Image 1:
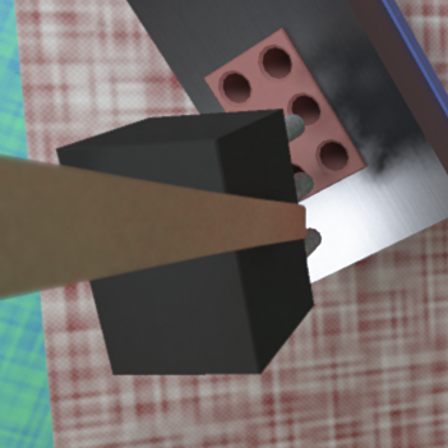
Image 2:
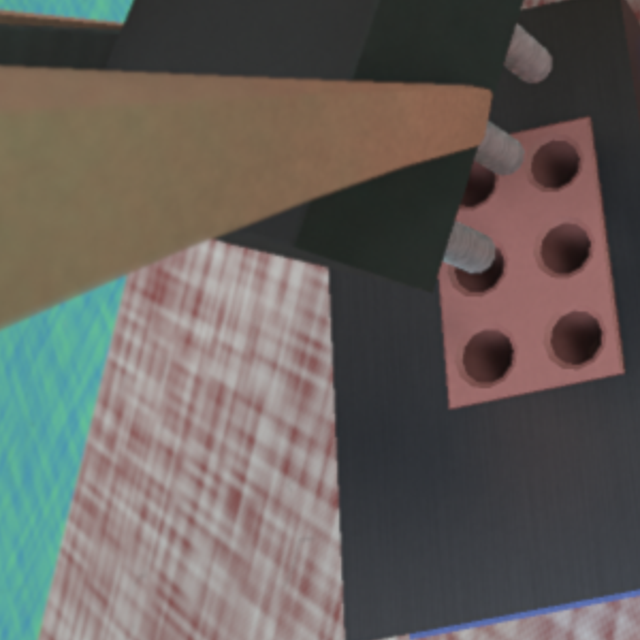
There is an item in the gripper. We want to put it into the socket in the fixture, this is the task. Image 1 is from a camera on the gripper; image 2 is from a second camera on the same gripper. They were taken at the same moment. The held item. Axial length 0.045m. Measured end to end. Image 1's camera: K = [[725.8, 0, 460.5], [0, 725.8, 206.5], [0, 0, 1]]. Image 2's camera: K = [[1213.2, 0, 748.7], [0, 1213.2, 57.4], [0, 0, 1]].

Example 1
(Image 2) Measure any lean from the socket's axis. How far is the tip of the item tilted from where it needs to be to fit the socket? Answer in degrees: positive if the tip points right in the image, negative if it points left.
+4°

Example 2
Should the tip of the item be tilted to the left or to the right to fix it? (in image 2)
The tip should be tilted to the left.

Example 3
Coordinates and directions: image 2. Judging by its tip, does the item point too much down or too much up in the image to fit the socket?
up

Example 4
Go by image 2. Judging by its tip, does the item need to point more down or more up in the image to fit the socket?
down

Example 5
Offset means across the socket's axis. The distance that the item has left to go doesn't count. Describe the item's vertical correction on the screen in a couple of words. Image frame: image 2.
Move it down

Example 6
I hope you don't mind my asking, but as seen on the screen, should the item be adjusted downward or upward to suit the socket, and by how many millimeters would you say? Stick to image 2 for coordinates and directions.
Downward, 9.8 mm

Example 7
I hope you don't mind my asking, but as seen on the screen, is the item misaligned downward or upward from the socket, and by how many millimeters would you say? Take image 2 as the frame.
Upward, 9.8 mm

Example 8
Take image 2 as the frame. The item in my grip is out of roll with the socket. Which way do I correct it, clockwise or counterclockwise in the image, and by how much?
Counterclockwise, by 24°.

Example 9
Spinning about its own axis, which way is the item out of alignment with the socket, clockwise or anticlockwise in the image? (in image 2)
It's out clockwise.

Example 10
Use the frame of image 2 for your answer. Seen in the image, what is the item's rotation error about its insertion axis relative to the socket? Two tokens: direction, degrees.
clockwise 24

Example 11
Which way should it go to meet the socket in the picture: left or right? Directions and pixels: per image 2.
Right

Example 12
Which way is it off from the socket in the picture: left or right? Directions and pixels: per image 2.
Left

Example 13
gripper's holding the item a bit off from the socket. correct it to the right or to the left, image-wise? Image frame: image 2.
to the right
